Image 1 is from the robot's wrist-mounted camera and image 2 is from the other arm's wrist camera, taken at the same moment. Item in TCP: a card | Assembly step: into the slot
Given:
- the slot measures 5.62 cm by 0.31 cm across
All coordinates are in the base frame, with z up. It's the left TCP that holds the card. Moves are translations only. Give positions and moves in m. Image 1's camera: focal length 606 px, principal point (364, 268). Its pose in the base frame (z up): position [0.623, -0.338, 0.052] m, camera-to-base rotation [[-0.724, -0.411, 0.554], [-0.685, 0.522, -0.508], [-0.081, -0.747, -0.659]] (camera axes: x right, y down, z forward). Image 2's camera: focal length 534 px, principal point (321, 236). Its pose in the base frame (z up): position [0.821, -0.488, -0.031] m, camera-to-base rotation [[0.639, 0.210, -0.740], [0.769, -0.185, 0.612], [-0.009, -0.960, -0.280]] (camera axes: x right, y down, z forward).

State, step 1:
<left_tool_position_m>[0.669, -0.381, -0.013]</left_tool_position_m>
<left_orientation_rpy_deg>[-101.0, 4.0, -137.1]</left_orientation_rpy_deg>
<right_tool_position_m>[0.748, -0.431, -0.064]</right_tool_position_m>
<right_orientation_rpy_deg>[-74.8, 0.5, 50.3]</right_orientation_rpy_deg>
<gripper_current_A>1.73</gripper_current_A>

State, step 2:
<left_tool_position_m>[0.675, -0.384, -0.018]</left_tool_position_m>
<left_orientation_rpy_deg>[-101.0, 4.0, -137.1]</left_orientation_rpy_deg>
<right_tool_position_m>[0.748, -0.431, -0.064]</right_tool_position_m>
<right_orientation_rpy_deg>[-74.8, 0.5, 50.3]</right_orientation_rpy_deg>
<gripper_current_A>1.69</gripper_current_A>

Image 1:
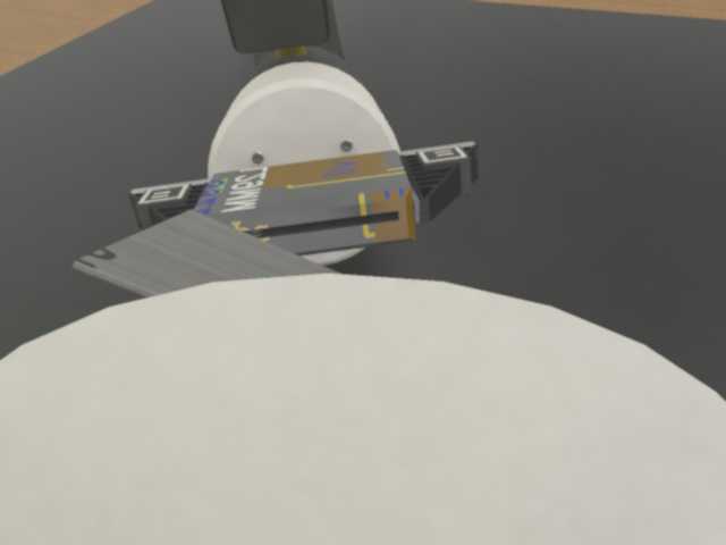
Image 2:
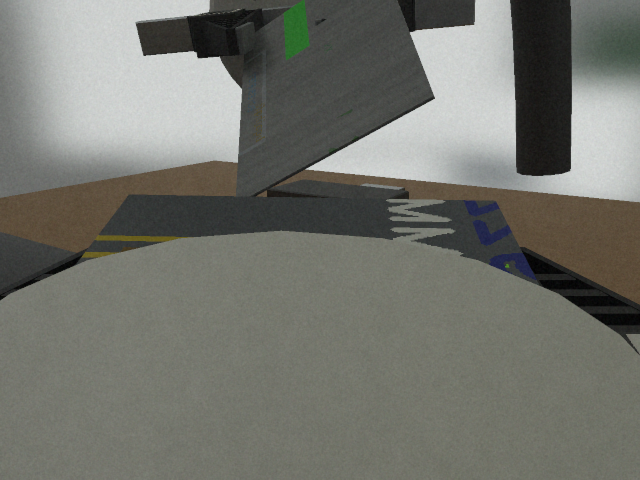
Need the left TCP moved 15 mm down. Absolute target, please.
[0.675, -0.384, -0.033]

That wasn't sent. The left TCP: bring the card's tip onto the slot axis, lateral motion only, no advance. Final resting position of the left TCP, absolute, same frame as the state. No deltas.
[0.672, -0.386, -0.022]

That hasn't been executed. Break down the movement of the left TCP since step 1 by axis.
[0.006, -0.003, -0.005]
